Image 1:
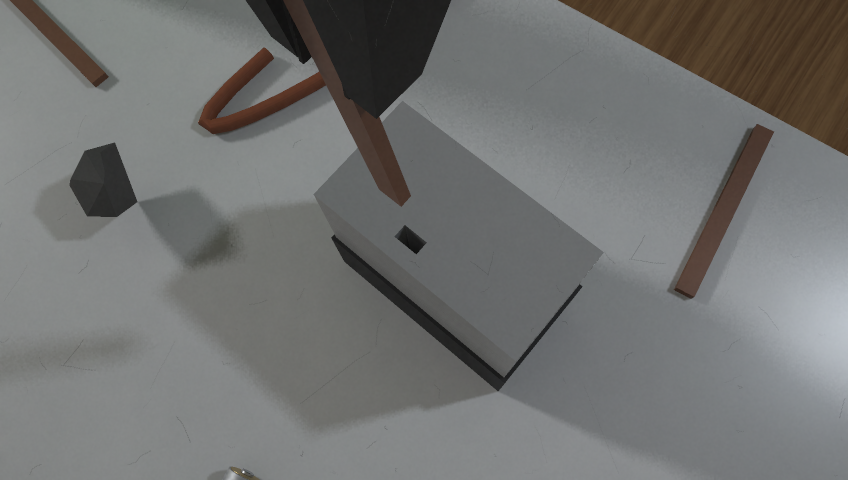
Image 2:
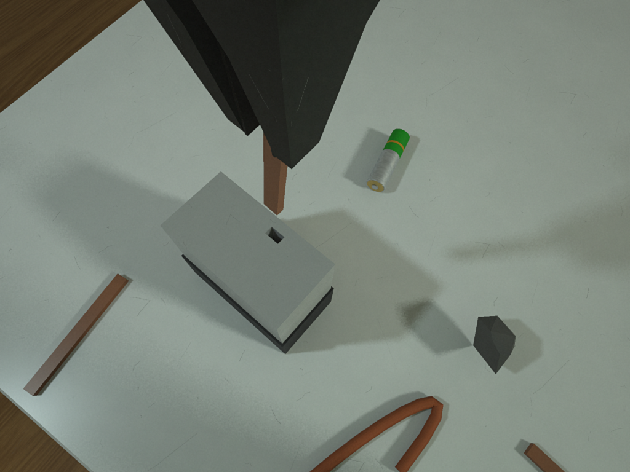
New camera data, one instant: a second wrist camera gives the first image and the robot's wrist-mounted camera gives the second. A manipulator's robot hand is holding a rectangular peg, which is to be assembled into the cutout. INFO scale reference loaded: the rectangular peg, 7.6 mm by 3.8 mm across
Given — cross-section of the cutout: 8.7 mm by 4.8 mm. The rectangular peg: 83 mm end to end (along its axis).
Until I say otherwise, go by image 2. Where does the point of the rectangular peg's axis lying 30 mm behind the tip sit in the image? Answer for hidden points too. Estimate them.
[275, 170]

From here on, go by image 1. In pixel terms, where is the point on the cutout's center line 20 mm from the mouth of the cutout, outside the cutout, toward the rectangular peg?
[406, 217]

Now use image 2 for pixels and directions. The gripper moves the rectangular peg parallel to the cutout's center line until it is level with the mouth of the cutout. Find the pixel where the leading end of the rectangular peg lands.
[278, 238]

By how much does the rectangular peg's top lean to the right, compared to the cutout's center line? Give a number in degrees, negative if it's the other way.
5

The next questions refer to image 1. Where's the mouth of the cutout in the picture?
[410, 239]

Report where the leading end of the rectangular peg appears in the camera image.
[395, 192]

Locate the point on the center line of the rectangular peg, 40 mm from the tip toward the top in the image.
[359, 115]

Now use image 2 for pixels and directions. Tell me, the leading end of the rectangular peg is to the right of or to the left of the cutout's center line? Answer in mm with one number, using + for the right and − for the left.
2

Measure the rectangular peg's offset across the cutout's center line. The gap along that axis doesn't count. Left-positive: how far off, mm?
-2 mm

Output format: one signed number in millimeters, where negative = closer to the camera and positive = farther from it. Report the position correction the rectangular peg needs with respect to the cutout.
2

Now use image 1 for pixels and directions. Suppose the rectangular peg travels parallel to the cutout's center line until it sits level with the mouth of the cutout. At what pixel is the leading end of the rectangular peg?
[403, 234]

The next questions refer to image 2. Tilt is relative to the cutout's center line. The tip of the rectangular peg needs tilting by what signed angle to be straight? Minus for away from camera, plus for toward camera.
+2°

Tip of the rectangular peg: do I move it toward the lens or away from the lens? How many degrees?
Toward the lens, 2°

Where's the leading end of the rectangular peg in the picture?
[273, 207]

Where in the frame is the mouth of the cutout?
[274, 235]

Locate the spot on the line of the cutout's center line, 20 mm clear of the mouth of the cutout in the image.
[271, 218]

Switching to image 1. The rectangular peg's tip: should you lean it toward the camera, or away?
away

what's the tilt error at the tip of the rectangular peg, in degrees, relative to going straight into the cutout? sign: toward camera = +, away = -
+2°
